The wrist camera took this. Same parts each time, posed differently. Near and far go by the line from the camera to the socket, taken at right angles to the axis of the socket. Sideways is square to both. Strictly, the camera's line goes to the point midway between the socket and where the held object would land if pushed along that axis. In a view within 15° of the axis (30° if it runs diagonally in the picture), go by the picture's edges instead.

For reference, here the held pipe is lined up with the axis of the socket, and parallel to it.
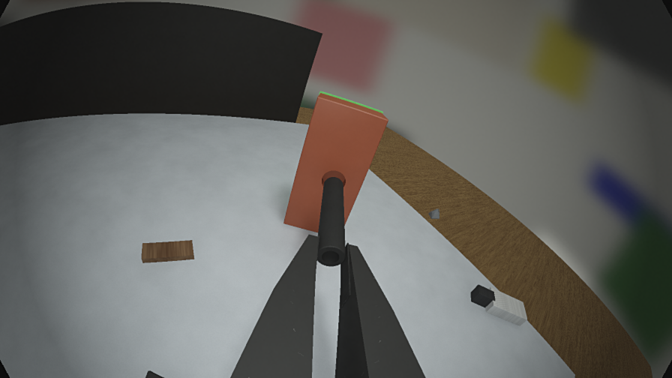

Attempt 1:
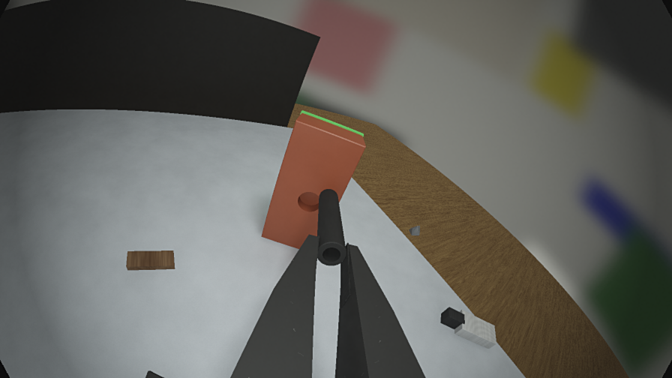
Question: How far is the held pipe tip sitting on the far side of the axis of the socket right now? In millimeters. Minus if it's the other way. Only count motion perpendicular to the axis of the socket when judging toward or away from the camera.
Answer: -8.9
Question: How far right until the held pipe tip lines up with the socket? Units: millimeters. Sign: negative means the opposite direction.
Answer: -15.9
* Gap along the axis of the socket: 2.9 mm

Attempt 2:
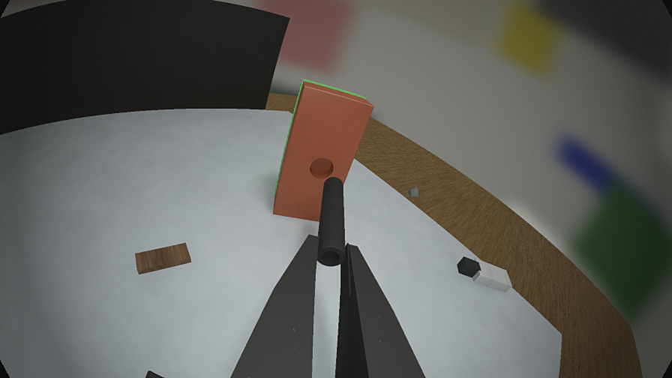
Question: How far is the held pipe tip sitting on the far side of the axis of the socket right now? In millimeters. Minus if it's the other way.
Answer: 9.2
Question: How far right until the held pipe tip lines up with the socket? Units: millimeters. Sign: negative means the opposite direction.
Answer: -6.6
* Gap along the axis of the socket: 16.4 mm

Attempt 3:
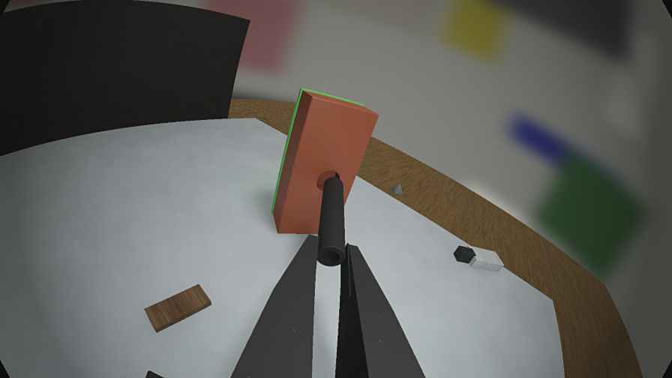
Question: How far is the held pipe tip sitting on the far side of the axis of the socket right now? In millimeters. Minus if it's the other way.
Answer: 2.6
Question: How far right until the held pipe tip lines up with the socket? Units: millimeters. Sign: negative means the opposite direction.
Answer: -1.4
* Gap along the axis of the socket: 5.6 mm

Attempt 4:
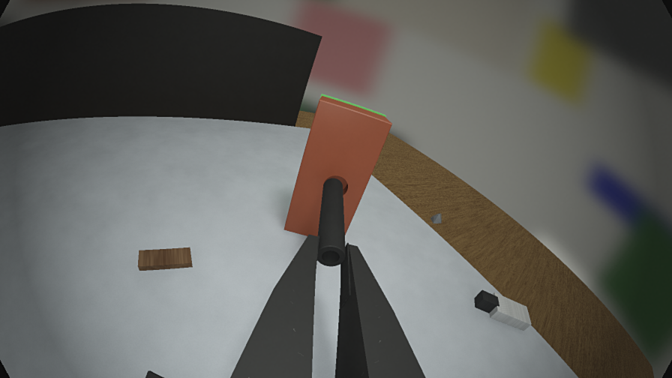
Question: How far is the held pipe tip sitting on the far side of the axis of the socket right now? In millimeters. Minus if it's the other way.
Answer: -0.3
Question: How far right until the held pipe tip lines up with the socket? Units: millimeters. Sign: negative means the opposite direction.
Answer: 2.2
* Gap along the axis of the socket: 0.7 mm

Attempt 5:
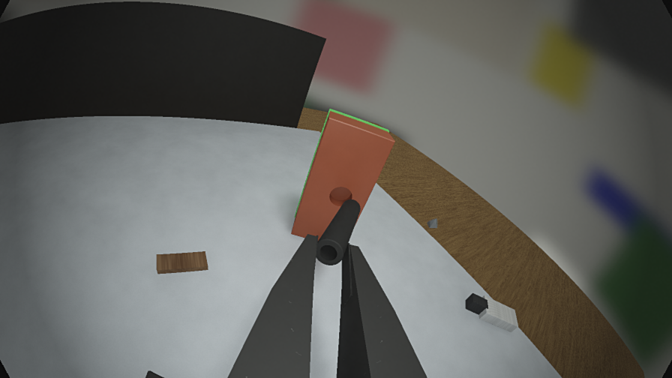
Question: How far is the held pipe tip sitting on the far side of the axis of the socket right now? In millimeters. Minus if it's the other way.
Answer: 2.9
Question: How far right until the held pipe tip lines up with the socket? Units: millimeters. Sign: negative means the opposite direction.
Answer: -8.5
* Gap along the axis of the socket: 15.2 mm

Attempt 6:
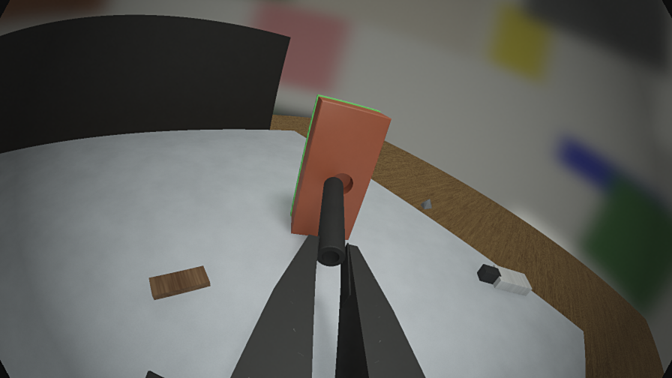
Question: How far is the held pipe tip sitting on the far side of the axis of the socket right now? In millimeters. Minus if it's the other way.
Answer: -3.7
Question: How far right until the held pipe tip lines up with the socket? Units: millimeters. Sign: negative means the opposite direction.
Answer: 6.6
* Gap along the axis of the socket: 4.5 mm

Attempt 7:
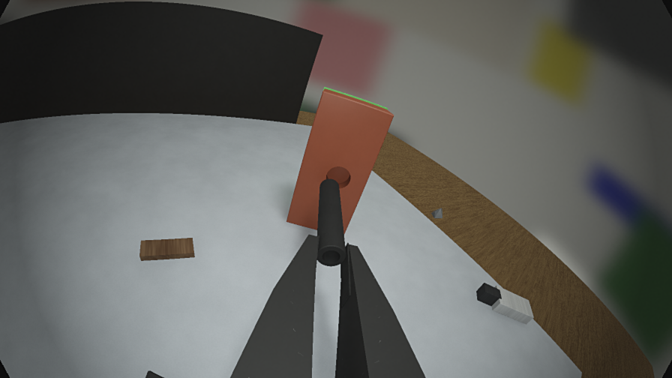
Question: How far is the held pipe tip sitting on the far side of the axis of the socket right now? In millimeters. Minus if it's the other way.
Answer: 6.4
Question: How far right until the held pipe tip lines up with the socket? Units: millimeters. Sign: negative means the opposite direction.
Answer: 7.2
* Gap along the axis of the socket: 5.7 mm
